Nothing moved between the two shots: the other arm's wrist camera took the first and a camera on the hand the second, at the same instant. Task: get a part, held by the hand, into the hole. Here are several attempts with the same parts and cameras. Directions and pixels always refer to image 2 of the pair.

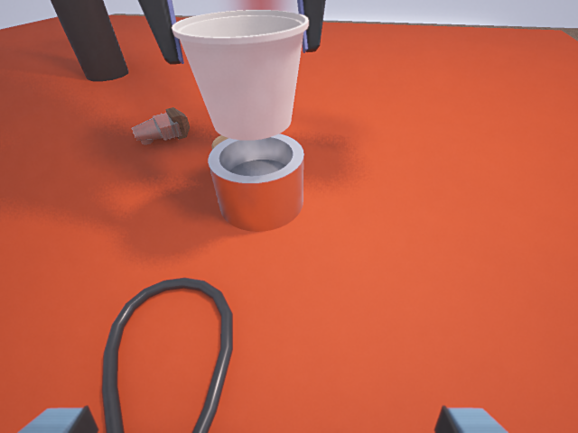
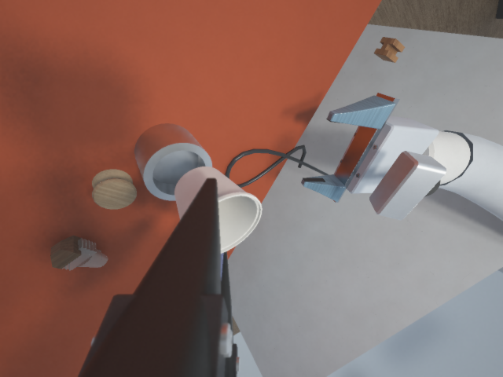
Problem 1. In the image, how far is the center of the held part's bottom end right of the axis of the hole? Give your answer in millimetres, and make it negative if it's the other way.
7.0
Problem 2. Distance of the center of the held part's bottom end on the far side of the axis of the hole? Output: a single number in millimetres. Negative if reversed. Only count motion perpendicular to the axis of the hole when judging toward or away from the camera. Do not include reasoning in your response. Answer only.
1.8
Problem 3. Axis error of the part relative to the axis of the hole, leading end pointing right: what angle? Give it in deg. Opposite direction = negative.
0
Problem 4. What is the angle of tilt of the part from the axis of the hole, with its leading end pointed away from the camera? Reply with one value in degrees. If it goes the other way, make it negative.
0

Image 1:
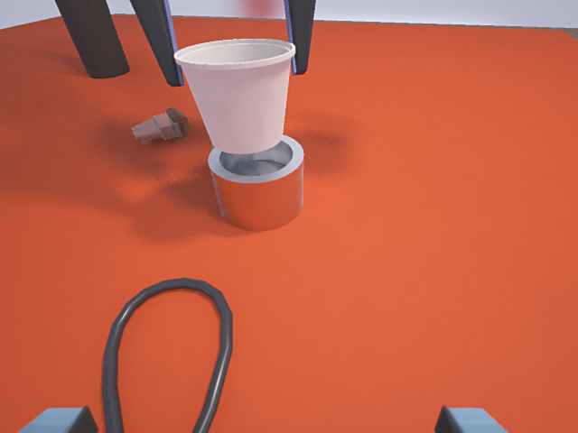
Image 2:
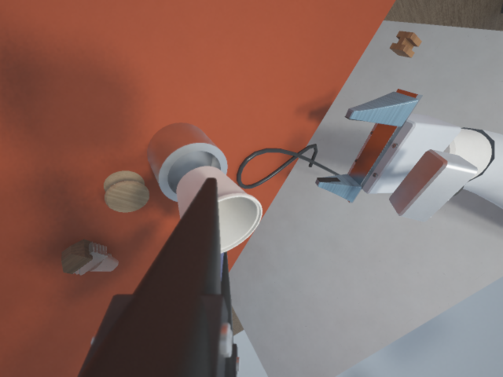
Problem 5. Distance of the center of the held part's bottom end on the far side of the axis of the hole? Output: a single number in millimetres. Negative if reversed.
3.6
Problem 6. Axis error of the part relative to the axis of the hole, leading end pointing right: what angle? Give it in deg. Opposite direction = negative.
3
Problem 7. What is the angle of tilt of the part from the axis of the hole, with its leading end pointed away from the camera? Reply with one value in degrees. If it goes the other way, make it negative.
1

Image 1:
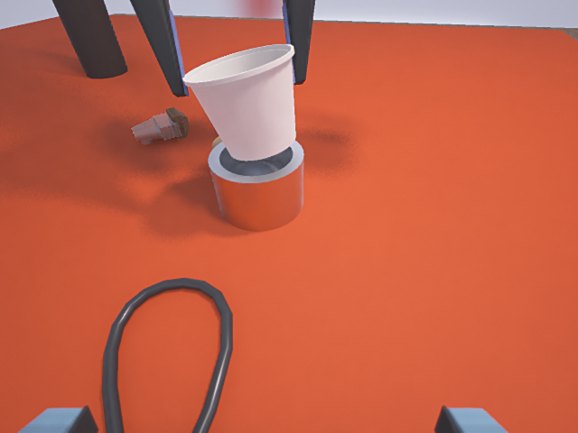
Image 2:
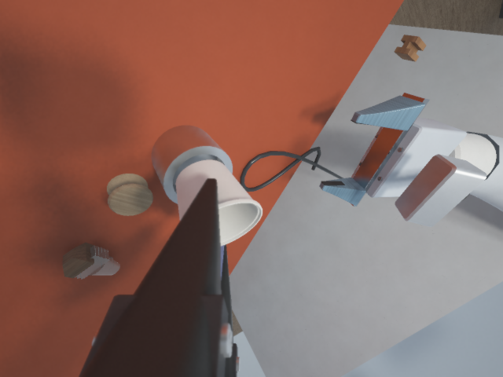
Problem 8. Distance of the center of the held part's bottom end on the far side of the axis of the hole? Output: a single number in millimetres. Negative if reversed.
-4.2
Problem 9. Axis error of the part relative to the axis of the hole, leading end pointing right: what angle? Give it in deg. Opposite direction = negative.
9
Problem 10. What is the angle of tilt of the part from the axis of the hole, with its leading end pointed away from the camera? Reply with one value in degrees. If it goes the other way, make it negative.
-8

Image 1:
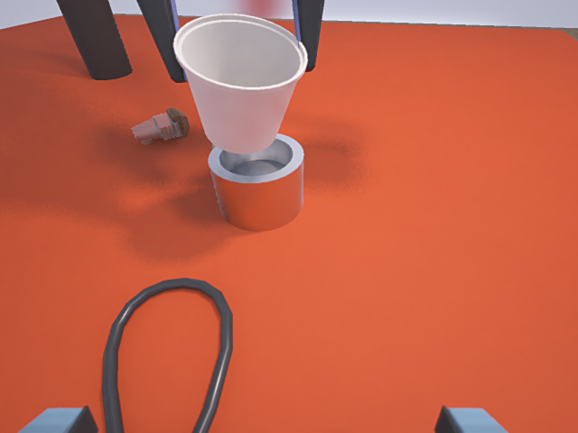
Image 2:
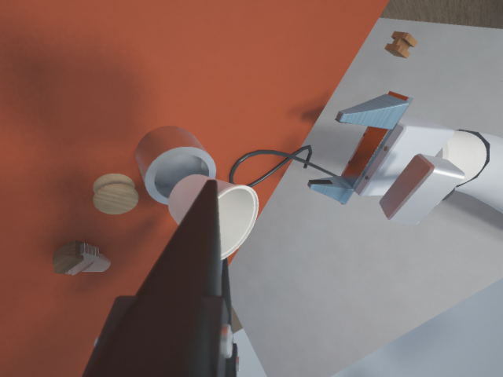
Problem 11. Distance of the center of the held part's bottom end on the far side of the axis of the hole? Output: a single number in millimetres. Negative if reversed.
6.2
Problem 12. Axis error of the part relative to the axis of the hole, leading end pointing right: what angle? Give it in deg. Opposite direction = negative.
-18
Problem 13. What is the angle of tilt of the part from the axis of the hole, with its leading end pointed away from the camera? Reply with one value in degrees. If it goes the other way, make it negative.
5

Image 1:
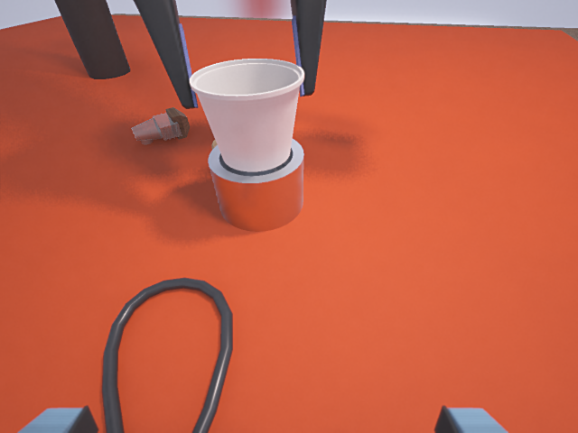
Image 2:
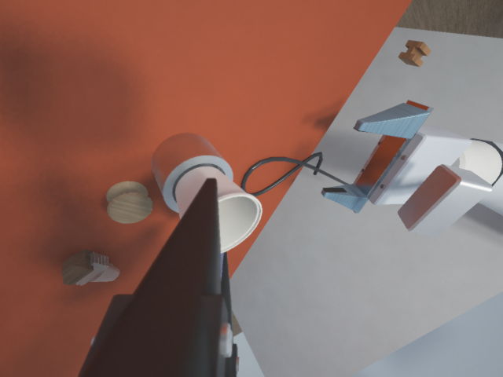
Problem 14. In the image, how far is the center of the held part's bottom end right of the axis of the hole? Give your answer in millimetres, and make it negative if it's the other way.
-0.1
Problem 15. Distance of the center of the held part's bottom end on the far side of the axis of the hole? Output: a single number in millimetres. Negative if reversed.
-0.3
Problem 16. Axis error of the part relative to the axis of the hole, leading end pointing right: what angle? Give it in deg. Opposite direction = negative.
1
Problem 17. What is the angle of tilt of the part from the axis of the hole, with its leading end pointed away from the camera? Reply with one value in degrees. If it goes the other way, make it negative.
0

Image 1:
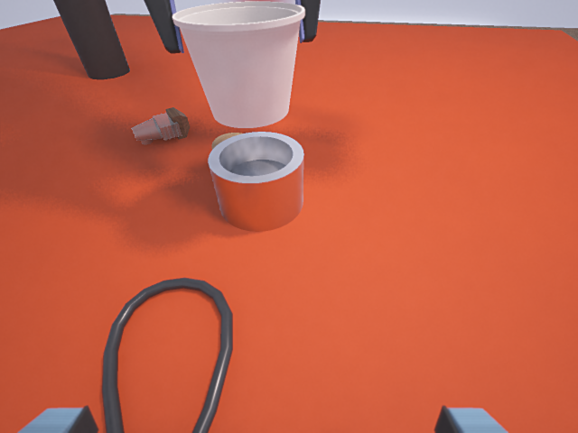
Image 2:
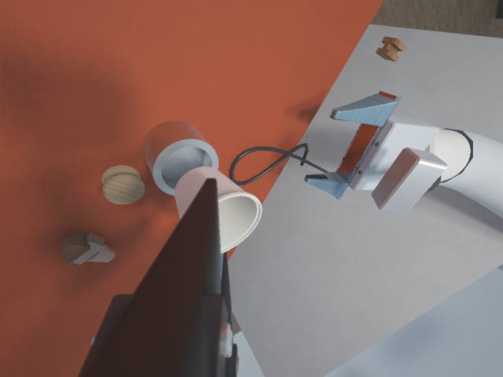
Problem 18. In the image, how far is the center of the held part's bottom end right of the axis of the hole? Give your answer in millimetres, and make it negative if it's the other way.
0.0
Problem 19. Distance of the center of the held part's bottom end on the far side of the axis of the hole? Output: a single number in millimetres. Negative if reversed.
0.0
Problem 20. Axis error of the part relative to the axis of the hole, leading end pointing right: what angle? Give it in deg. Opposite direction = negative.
0
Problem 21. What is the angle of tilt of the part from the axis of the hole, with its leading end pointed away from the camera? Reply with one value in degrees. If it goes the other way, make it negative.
0
